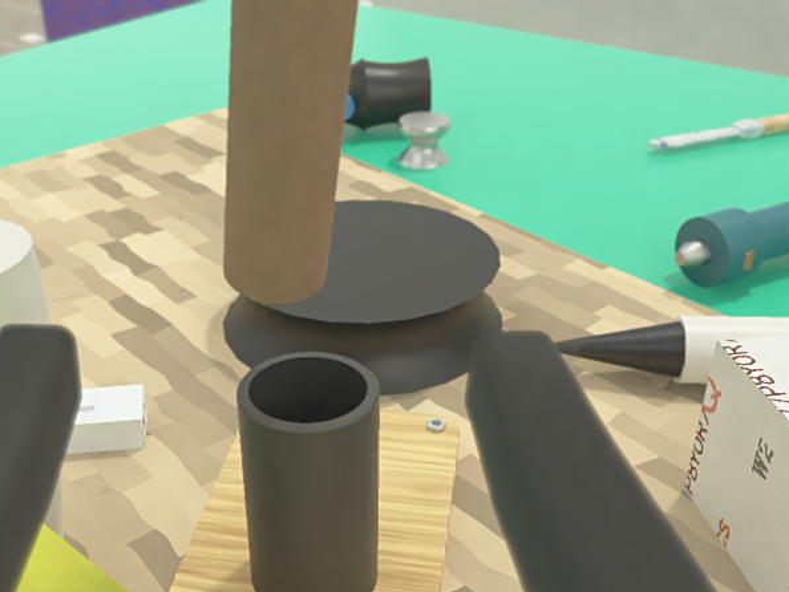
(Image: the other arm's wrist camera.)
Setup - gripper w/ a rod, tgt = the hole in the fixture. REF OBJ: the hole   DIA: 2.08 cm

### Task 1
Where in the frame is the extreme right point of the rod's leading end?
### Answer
x=313, y=280
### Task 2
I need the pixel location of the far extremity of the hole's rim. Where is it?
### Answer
x=305, y=356
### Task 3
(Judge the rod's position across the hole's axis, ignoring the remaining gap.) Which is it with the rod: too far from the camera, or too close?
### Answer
Too far from the camera, 7 mm.
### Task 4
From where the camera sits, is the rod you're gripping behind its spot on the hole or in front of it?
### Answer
Behind
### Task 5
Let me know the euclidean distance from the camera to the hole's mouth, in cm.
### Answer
17.6 cm
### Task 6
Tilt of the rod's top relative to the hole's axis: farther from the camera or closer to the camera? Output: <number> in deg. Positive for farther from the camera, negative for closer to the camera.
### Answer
-11
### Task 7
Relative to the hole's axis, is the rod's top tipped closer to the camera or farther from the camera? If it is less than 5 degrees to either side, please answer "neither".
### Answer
Closer
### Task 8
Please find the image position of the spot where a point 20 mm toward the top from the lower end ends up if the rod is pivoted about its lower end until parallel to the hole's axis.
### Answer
x=268, y=168
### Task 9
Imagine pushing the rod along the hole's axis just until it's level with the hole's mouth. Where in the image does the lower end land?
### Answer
x=278, y=367
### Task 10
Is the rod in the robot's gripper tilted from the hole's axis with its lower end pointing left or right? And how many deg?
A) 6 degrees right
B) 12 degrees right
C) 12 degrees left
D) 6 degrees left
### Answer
D
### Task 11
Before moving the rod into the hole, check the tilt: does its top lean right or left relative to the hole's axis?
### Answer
Right
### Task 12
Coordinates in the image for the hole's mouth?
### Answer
x=307, y=388
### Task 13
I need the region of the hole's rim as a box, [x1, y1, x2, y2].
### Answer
[248, 356, 367, 423]
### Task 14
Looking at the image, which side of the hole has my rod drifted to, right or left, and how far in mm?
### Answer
Left, 5 mm
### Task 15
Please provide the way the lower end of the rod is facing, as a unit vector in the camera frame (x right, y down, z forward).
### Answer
[-0.06, 0.72, 0.70]
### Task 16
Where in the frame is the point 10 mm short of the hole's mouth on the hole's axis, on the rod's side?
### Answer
x=306, y=339
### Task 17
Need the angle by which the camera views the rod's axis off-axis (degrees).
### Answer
51
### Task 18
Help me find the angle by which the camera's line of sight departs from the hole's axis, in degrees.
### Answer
56
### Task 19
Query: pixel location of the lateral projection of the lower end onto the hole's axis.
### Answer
x=304, y=298
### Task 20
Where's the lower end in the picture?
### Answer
x=274, y=279
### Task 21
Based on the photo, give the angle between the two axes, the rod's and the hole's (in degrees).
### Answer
13
